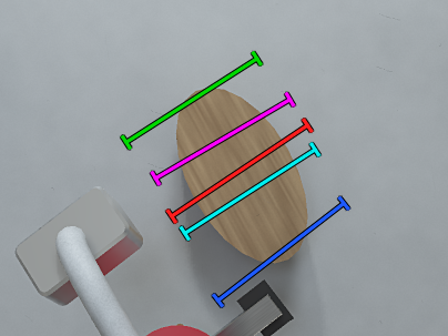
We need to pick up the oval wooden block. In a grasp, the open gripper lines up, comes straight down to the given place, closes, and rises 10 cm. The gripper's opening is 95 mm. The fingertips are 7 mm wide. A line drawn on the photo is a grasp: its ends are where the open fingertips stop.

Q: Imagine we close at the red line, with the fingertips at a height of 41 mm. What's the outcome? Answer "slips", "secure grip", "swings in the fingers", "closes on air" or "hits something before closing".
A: secure grip
